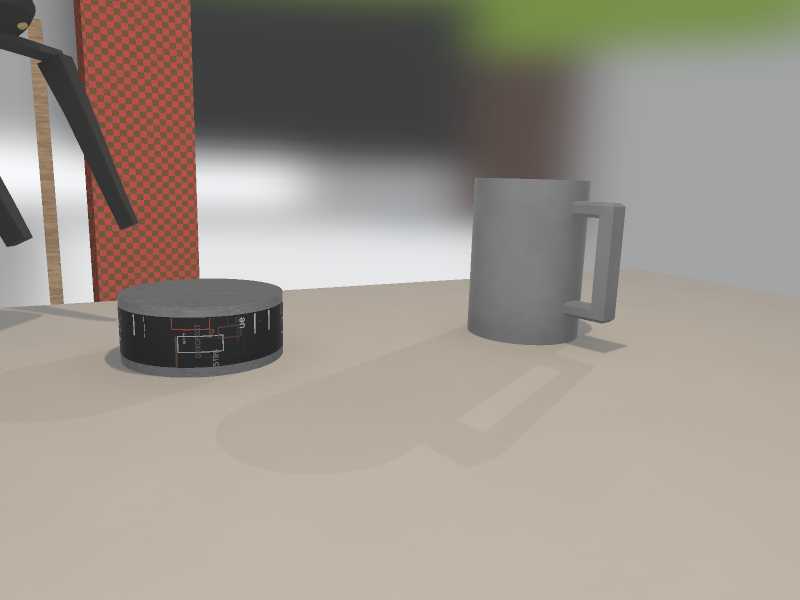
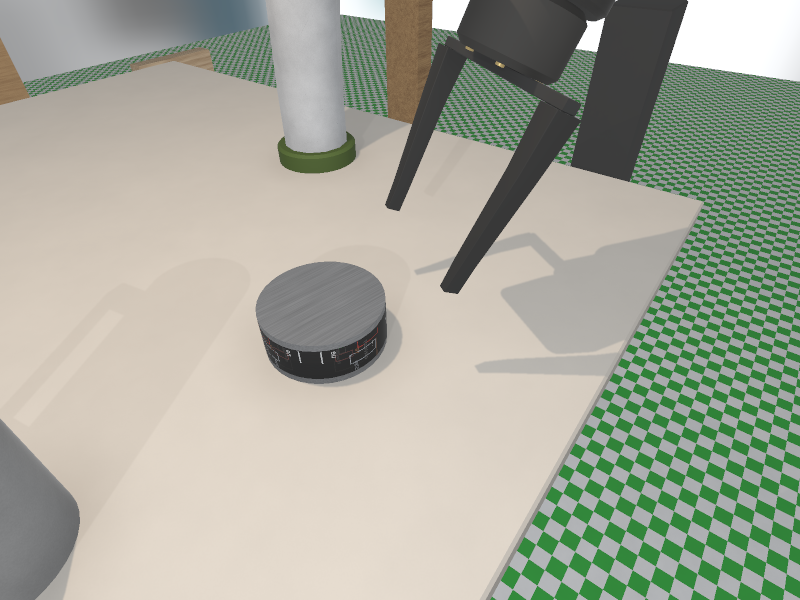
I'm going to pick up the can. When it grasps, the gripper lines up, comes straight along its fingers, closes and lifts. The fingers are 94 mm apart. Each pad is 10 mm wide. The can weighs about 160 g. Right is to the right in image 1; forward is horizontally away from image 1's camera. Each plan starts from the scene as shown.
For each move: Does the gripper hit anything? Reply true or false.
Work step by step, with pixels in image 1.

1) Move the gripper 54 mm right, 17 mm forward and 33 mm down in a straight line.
Path of the gripper's tip: [82, 233] to [194, 289]
Height above the table: 64 mm to 31 mm
After 54 mm, a finger hits the can at [125, 298].
Answer: true

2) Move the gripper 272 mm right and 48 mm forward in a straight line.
Path of the gripper's tip: [82, 233] to [559, 239]
Height above the table: 64 mm to 64 mm
After 221 mm, a finger hits the mug at [477, 228].
Answer: true

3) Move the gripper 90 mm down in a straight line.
Path of the gripper's tip: [82, 233] to [93, 389]
Height above the table: 64 mm to -26 mm
After 63 mm, a finger hits the table at [126, 327].
Answer: true
